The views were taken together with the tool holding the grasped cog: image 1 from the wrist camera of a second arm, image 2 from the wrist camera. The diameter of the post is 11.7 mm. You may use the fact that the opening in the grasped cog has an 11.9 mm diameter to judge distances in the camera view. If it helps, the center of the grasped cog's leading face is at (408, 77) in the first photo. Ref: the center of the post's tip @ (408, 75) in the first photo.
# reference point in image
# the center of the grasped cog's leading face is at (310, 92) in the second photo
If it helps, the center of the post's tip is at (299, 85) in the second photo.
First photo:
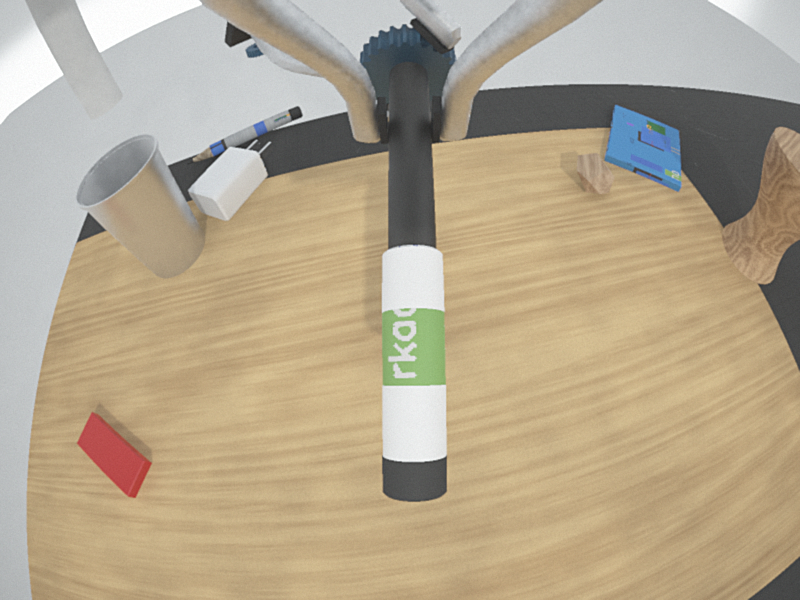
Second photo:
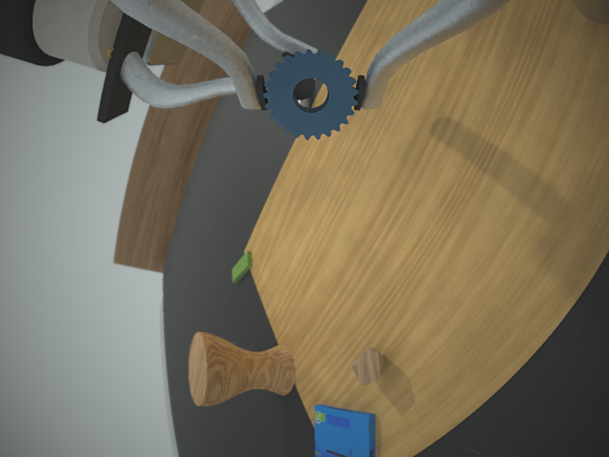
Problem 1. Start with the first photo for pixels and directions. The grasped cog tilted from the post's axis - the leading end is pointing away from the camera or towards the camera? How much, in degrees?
0°
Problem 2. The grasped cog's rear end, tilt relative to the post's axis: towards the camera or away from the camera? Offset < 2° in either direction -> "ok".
ok
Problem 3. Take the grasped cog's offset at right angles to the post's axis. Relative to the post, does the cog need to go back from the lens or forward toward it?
Forward toward the lens, 4.8 mm.
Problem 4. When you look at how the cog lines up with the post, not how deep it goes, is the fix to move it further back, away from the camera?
No
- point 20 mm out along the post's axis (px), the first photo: (407, 34)
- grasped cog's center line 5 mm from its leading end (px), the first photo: (408, 67)
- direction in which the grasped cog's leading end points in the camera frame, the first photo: [0.01, 0.98, -0.19]
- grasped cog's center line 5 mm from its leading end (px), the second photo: (310, 93)
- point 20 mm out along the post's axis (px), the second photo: (296, 92)
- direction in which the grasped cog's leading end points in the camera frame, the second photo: [0.02, -0.56, 0.83]
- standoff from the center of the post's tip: 3.4 mm
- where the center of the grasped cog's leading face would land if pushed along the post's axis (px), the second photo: (310, 90)
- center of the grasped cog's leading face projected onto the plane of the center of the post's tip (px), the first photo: (408, 85)
